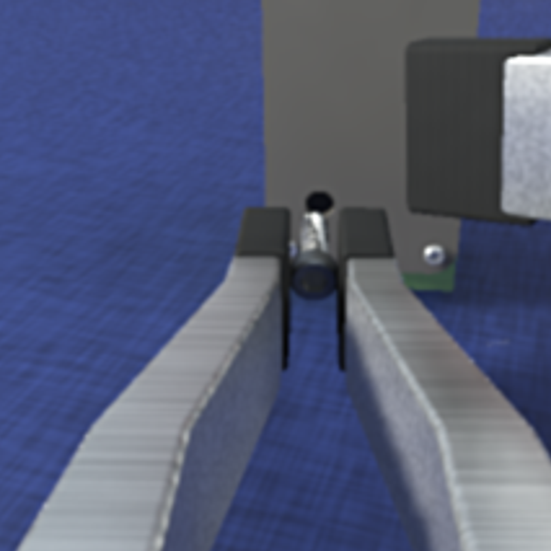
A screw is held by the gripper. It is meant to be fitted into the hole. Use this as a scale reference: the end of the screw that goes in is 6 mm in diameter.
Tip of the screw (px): (314, 224)
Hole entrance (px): (319, 204)
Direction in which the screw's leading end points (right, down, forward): [0.01, -0.40, 0.92]
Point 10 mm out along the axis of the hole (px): (316, 221)
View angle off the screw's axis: 25°
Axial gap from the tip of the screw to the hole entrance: 14.7 mm
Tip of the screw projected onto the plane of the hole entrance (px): (319, 198)
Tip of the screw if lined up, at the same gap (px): (315, 230)
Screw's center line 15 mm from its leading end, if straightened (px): (309, 255)
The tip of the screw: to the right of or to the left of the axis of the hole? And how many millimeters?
0.3 mm left
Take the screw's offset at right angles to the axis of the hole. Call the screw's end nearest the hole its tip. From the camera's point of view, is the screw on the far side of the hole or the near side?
The near side
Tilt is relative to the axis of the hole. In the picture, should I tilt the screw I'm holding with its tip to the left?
No
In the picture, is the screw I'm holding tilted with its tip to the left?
Yes
